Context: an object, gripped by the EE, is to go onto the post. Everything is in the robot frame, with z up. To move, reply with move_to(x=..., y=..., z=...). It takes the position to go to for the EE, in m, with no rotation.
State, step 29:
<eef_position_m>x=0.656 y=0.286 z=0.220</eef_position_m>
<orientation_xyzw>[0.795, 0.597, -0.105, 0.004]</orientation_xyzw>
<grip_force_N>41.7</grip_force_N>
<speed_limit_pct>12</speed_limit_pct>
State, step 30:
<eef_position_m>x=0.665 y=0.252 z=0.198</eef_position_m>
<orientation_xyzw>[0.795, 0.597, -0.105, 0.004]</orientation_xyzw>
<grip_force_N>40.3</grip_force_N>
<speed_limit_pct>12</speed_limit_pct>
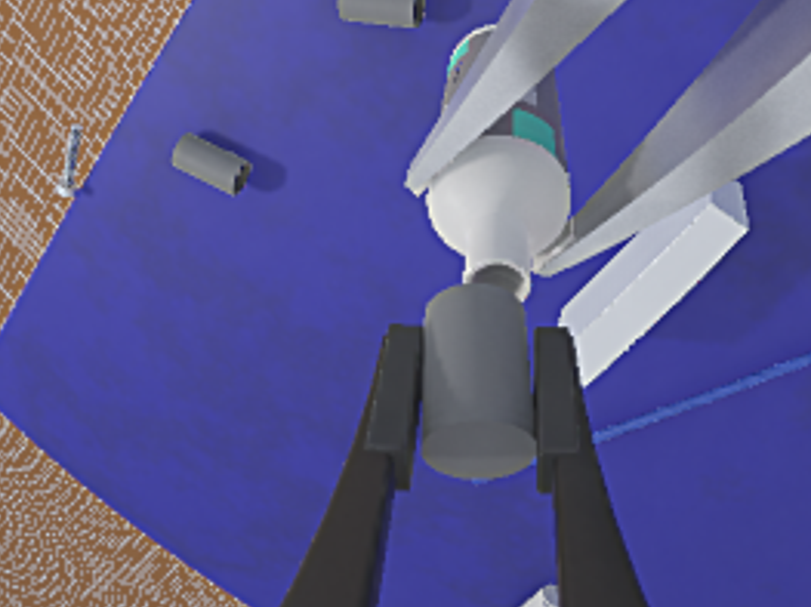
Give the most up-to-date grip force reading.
40.3 N

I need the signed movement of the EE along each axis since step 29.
x=0.009 y=-0.034 z=-0.022

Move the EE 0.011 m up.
move_to(x=0.665, y=0.252, z=0.209)
